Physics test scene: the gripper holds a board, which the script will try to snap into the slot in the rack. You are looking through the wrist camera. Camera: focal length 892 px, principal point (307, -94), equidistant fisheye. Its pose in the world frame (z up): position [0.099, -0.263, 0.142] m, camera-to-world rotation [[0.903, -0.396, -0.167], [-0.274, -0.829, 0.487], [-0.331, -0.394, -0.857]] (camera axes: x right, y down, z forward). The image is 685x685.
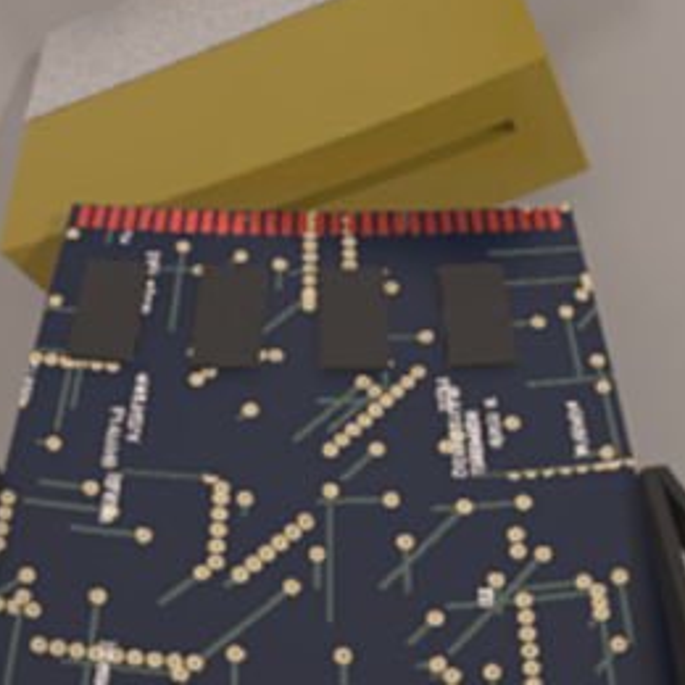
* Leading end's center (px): (321, 214)
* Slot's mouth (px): (277, 213)
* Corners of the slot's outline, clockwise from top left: (69, 271), (509, 119), (515, 132), (80, 281)
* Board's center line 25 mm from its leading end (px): (320, 382)
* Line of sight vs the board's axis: 49°
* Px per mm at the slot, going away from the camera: 4.8
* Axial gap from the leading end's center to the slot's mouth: 2.7 mm
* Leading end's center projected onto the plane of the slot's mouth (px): (319, 199)
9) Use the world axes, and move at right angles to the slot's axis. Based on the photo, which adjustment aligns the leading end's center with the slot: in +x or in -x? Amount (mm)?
6.1 mm -x
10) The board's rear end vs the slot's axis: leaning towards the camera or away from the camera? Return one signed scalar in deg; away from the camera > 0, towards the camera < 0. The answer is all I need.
-1
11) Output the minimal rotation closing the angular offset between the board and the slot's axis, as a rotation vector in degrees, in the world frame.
[3, 2, 3]
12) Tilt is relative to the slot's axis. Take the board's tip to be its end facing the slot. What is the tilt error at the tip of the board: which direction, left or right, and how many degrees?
Right, 4°
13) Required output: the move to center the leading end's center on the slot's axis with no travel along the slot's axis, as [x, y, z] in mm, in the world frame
[-6.1, 0.0, 0.1]
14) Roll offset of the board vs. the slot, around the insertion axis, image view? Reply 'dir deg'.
cw 25
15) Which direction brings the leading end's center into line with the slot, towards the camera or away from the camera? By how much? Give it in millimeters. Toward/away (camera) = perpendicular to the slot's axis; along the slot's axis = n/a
2.3 mm away
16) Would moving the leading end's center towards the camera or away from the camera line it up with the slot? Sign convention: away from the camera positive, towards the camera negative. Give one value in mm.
2.3
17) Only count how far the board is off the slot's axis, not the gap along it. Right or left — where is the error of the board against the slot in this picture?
Right
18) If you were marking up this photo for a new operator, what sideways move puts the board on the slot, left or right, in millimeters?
Left, 5.6 mm
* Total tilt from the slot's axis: 5°
